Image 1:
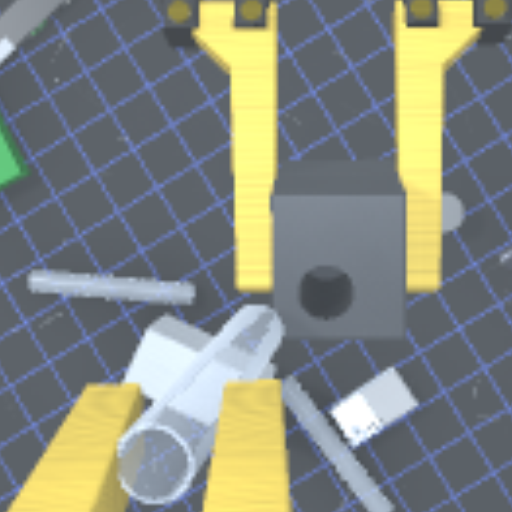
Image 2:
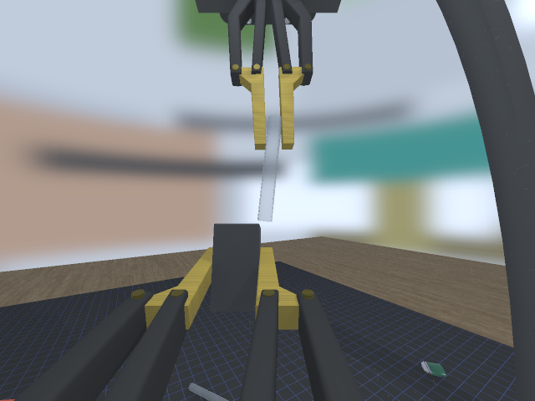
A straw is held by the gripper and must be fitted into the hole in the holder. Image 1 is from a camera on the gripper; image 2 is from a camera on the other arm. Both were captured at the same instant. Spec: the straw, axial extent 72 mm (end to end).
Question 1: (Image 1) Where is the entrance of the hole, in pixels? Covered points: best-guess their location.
(326, 292)
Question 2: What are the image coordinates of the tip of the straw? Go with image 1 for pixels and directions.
(257, 329)
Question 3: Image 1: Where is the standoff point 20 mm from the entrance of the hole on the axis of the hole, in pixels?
(325, 323)
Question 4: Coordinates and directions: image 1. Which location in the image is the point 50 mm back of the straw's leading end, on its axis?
(195, 409)
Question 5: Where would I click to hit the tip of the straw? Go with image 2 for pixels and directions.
(264, 221)
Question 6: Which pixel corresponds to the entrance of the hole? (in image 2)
(244, 226)
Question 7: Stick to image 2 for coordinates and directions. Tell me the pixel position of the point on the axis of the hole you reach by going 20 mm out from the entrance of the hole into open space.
(244, 195)
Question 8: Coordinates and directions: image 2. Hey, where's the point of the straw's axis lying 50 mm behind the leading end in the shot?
(272, 148)
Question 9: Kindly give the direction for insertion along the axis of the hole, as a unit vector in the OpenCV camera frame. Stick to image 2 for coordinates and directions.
[0.00, 0.98, -0.19]
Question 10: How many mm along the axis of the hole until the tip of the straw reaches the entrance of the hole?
3.9 mm
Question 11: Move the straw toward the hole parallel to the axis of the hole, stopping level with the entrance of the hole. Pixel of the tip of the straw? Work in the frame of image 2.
(264, 227)
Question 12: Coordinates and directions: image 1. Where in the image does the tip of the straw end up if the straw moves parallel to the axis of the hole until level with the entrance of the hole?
(258, 323)
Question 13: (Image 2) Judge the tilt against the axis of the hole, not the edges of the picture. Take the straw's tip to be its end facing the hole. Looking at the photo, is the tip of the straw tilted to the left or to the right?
To the left.
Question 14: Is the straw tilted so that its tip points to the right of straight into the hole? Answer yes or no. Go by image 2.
no
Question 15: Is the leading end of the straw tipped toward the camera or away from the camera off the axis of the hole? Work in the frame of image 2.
Away
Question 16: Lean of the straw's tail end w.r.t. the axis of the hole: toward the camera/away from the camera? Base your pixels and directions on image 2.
Toward
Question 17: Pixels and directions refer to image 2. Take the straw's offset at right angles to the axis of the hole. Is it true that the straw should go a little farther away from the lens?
No
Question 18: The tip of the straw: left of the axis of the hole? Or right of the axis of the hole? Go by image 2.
Right
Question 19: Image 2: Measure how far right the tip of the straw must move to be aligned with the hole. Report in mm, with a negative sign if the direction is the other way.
-13.0
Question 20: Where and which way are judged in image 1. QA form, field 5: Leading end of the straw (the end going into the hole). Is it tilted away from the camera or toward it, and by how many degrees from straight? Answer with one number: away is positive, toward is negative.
4°
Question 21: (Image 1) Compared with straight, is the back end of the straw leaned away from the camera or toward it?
Toward the camera
